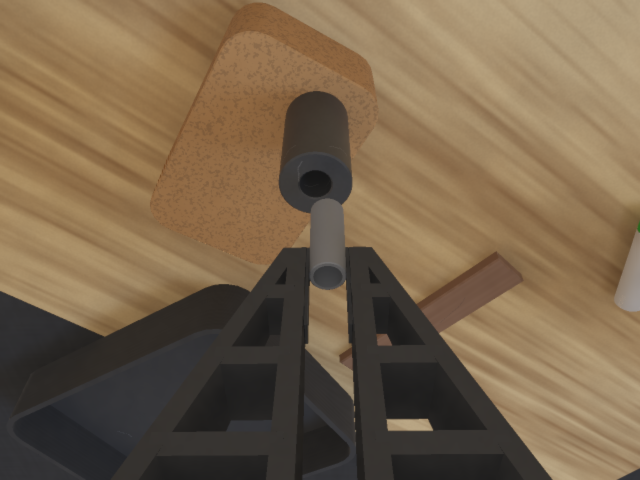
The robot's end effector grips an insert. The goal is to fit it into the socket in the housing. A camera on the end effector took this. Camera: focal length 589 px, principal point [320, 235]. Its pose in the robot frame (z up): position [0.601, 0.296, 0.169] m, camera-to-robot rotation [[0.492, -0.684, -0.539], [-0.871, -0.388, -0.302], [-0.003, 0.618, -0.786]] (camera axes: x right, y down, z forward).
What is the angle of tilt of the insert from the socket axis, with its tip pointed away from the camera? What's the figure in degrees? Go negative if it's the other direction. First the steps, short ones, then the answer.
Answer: If it were straight, the insert would be seen about 36° from end-on
It's seen about 36° from end-on
Its tail end leans 36 - 36 = 0°
Final answer: 0
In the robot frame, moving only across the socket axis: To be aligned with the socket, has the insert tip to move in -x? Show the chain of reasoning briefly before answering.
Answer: Move right ≈ -2.6 mm, along [0.49, -0.87, 0.00]
Move away from the camera ≈ 0.0 mm, along [-0.87, -0.49, 0.00]
x: -2.6 × 0.49 + 0.0 × -0.87 = -1.3 mm
Final answer: yes
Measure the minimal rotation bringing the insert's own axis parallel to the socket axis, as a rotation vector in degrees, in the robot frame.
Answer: [0, 0, 0]
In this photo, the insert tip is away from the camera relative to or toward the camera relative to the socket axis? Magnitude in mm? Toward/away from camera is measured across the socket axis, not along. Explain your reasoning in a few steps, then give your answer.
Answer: Tip at [327, 212], socket at [315, 184]
Gap along the axis ≈ 10.6 mm
Pushed straight in, it lands at [326, 184]
Its miss has a component of 0.1 px toward the camera
Scale that way ≈ 3.66 px/mm
Offset = 0.1 / 3.66 = 0.0 mm
Final answer: 0.0 mm
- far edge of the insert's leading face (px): [327, 225]
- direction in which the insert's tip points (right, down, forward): [0.00, -0.62, 0.79]
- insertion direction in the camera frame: [0.00, -0.62, 0.79]
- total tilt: 0 degrees
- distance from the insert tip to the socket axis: 2.6 mm
